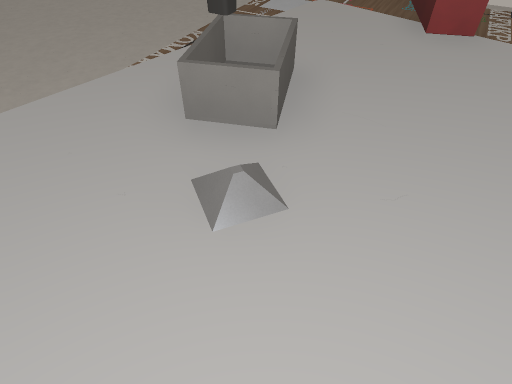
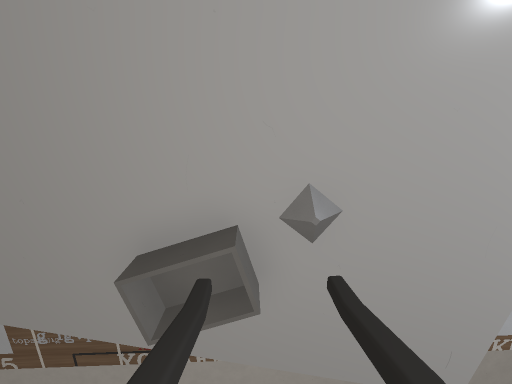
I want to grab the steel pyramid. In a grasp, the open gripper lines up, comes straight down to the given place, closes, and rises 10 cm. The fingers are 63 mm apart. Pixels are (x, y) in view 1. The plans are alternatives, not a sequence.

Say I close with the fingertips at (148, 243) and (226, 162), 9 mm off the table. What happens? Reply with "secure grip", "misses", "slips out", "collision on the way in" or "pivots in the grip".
slips out

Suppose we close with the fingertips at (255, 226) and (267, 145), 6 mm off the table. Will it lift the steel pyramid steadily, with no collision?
No.

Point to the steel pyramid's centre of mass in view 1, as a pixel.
(237, 186)
